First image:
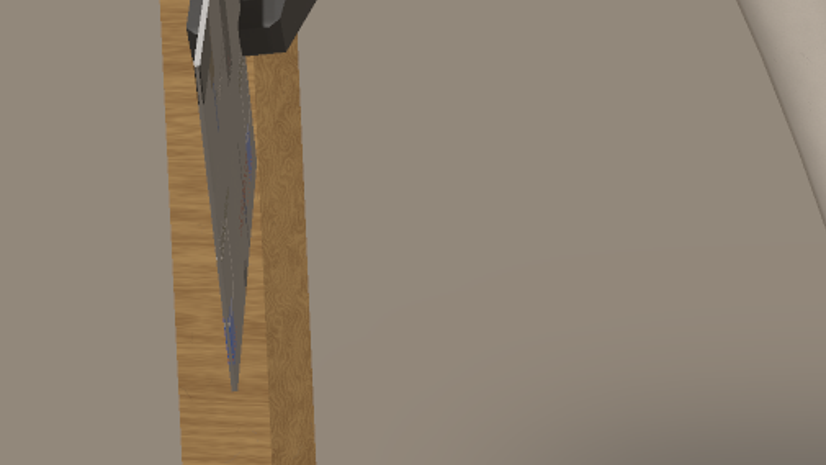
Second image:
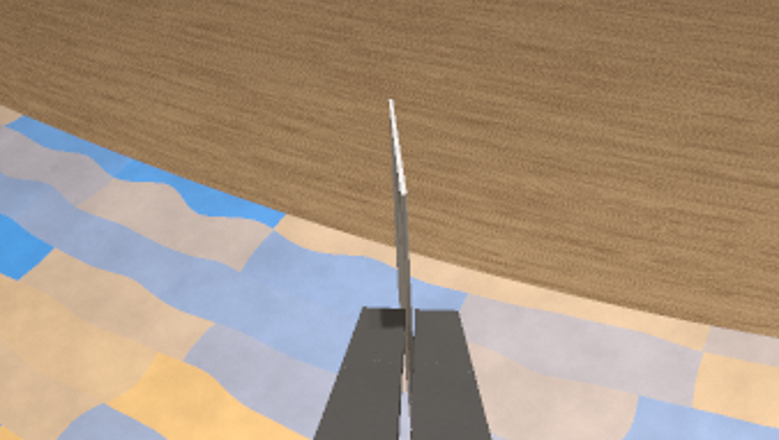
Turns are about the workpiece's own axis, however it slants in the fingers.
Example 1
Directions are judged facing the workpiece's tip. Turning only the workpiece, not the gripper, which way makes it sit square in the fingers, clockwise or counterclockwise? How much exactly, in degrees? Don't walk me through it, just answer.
4 degrees counterclockwise
